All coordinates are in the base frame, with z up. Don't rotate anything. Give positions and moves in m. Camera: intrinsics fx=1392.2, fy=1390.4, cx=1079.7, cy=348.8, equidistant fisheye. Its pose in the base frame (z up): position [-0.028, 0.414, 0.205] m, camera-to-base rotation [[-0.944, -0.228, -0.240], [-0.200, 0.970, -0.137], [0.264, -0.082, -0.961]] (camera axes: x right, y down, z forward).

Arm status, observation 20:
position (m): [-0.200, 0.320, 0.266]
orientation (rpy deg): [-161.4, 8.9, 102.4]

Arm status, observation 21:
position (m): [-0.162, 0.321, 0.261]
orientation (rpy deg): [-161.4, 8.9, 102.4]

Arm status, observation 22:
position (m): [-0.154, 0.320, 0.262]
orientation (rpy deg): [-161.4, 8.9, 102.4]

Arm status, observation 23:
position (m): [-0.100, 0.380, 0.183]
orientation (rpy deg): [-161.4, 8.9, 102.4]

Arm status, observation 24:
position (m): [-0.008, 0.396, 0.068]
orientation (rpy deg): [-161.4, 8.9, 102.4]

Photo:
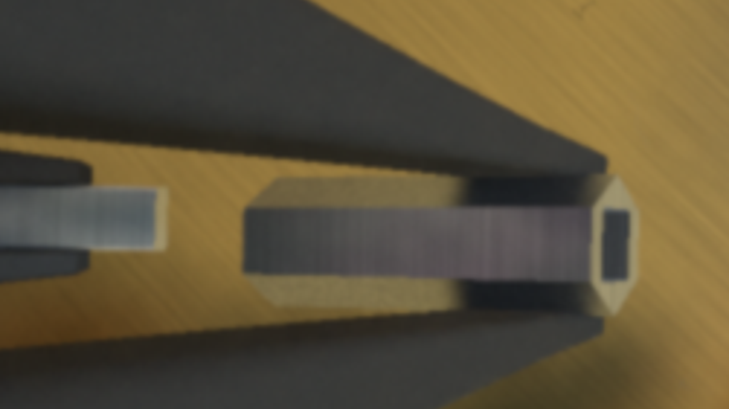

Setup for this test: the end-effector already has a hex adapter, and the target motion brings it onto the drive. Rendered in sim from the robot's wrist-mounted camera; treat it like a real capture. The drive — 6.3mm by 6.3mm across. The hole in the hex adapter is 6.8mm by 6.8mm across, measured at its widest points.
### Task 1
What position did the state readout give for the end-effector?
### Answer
[-0.008, 0.396, 0.068]
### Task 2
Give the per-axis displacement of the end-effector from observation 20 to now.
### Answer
[0.192, 0.076, -0.198]
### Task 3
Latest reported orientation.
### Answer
[-161.4, 8.9, 102.4]
